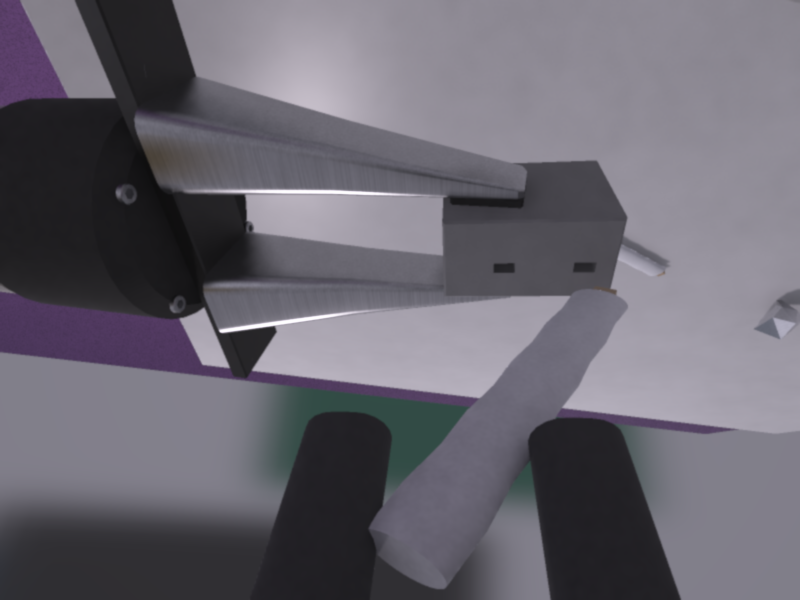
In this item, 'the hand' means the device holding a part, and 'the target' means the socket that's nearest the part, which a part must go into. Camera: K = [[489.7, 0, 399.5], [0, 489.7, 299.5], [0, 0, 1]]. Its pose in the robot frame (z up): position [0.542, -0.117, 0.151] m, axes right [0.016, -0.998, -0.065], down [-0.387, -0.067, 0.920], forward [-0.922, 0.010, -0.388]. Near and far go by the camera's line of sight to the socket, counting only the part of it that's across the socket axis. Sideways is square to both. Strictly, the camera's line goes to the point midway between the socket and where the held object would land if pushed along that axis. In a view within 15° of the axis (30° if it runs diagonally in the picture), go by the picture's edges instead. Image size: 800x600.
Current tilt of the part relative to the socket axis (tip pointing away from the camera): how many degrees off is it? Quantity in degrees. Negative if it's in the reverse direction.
25
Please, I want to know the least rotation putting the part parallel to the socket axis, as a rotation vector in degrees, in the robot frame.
[27, -9, -14]
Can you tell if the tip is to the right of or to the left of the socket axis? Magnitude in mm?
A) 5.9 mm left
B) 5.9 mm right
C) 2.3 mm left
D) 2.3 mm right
D
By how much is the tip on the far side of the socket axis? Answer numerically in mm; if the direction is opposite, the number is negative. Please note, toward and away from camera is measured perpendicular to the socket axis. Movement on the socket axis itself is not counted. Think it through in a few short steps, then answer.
Tip at [605, 292], socket at [584, 267]
Gap along the axis ≈ 5.2 mm
Pushed straight in, it lands at [600, 279]
Its miss has a component of 16.0 px further from the camera
Scale that way ≈ 3.43 px/mm
Offset = 16.0 / 3.43 = 4.7 mm
Answer: 4.7
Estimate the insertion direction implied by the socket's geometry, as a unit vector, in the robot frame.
[-0.47, -0.04, -0.88]
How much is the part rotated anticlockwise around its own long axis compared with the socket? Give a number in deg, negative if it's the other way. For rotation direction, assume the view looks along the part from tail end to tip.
4
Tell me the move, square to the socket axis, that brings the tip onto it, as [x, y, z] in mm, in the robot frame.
[2.4, 4.4, -1.5]
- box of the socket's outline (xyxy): [572, 262, 596, 272]
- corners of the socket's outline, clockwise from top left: [574, 262], [596, 262], [594, 272], [572, 272]
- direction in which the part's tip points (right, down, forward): [0.58, -0.36, 0.73]
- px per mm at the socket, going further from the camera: 3.5
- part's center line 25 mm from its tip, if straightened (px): [637, 376]
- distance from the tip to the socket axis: 5.2 mm
